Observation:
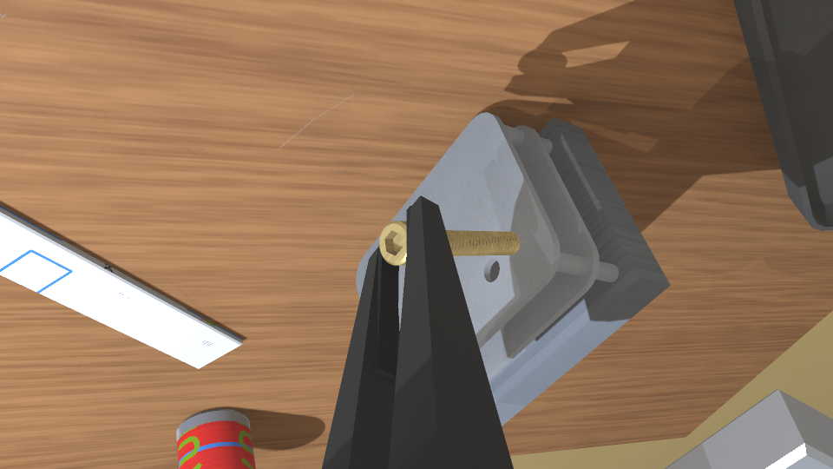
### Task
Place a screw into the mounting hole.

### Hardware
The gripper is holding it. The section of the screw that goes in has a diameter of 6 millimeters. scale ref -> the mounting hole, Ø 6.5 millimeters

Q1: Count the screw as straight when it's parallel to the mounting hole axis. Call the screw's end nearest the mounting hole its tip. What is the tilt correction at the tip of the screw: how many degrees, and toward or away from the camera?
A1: 16° toward the camera

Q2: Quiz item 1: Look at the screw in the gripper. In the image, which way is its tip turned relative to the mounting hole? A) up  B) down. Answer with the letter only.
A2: A

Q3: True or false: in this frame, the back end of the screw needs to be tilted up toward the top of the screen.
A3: True

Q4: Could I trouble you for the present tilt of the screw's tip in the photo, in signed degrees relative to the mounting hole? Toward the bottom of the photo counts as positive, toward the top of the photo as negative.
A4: -8°

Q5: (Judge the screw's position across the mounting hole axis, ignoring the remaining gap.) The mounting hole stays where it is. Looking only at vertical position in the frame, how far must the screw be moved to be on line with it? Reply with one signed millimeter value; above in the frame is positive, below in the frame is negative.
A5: -8.0 mm

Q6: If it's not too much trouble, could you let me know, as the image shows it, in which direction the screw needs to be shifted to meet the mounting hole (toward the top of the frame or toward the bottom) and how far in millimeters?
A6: Toward the bottom of the frame, 8.0 mm

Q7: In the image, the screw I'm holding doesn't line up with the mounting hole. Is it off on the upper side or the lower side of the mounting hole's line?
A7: upper

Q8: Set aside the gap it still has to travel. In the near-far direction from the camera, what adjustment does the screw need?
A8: Move it farther from the camera.

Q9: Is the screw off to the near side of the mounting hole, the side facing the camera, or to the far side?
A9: near

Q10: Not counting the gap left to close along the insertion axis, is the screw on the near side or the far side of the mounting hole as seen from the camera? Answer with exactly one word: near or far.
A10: near
